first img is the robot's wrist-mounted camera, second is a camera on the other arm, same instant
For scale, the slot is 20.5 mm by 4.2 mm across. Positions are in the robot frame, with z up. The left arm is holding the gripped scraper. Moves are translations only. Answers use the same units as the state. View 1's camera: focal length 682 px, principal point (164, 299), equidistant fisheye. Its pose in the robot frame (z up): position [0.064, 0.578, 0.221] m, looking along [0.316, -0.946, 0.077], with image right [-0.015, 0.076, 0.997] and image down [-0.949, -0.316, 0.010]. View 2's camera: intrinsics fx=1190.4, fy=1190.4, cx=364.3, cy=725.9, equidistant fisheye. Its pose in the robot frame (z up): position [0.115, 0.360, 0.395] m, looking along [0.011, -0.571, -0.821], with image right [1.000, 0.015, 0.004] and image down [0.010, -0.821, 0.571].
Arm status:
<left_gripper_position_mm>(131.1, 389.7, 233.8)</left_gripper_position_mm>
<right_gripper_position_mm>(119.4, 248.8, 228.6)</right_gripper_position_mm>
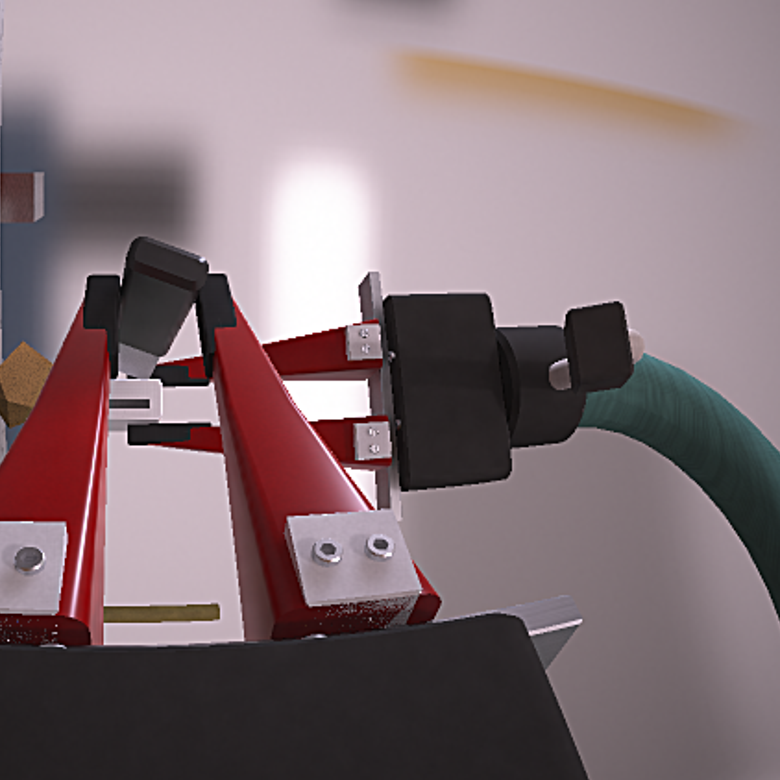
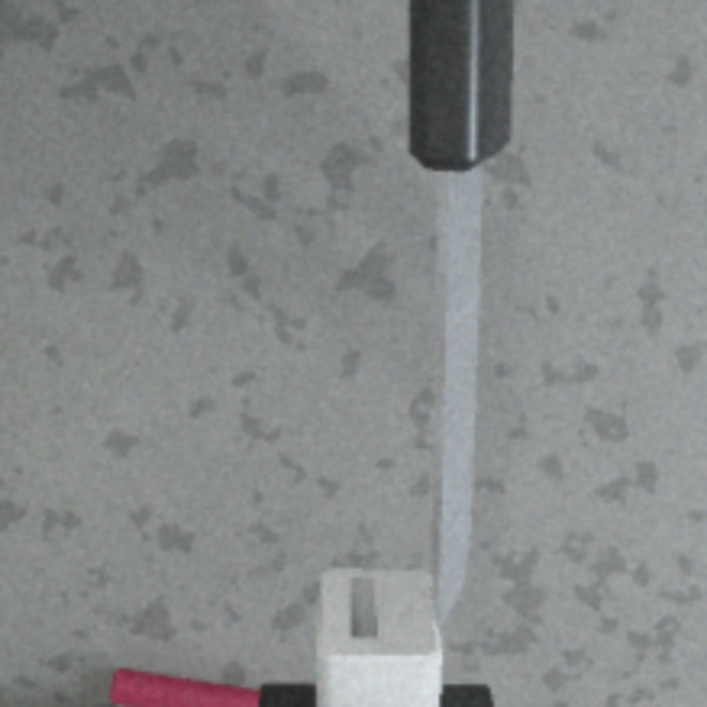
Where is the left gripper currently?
(131.1, 389.7, 233.8)
